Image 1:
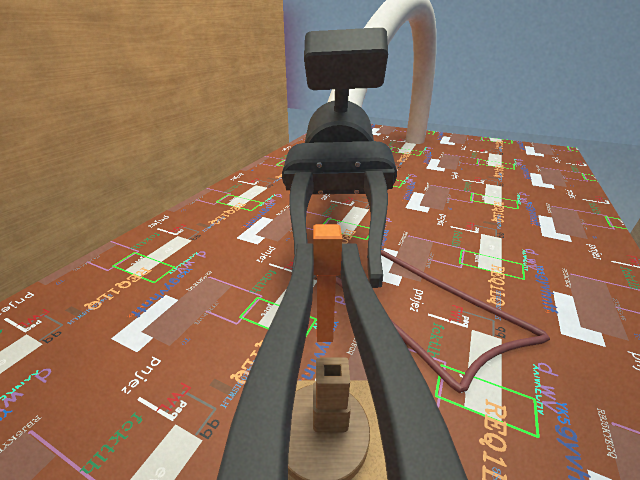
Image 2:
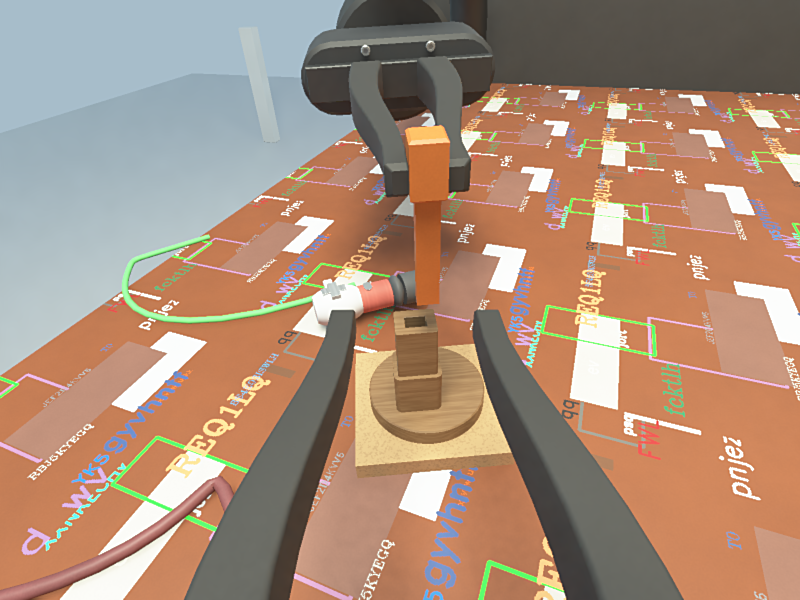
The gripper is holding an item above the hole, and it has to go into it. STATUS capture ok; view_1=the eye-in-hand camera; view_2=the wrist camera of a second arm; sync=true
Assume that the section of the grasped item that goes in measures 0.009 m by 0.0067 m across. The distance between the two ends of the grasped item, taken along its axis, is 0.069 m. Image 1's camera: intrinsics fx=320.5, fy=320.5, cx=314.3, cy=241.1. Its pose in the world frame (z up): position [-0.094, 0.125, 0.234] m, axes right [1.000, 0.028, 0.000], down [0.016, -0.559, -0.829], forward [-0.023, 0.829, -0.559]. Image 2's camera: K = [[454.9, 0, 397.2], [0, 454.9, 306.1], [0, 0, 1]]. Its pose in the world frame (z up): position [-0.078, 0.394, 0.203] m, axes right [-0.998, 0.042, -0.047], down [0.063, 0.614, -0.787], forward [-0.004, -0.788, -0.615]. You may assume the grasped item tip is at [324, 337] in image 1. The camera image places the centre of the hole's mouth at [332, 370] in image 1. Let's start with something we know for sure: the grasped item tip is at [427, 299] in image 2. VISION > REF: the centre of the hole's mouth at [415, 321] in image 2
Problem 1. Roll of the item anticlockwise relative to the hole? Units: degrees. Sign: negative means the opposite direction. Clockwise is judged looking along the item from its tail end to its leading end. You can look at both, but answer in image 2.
0

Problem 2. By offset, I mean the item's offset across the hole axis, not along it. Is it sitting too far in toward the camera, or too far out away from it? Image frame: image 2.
Too far in toward the camera

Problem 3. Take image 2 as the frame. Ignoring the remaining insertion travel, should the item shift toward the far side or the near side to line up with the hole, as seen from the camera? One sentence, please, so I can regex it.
It should shift toward the far side.

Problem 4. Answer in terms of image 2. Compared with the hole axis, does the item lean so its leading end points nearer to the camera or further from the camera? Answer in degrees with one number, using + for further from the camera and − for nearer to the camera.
3

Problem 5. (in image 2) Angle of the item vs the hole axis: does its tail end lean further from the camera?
no

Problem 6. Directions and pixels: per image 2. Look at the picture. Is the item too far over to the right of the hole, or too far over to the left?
right

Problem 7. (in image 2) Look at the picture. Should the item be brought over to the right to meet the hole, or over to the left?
left

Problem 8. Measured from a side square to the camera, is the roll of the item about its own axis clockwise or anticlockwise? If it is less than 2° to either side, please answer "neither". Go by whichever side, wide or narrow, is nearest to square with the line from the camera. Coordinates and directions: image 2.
anticlockwise

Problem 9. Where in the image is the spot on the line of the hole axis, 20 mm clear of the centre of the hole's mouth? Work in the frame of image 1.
[333, 347]

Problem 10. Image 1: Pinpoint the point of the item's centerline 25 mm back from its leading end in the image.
[325, 303]

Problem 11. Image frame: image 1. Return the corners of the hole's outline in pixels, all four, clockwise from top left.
[324, 364], [340, 364], [341, 375], [324, 375]

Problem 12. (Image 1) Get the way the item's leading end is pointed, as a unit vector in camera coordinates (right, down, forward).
[0.00, 0.86, 0.51]

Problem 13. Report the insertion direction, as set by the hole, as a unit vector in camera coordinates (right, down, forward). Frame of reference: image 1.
[0.00, 0.83, 0.56]

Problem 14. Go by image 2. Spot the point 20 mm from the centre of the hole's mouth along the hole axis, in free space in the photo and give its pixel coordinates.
[414, 285]

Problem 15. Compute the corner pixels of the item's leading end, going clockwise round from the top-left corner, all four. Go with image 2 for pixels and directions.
[415, 295], [437, 293], [439, 303], [417, 305]

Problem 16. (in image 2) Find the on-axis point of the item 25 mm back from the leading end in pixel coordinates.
[427, 249]

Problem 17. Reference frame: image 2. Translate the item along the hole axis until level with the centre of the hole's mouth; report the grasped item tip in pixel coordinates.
[427, 332]

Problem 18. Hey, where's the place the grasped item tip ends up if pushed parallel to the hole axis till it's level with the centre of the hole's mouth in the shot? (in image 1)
[324, 357]
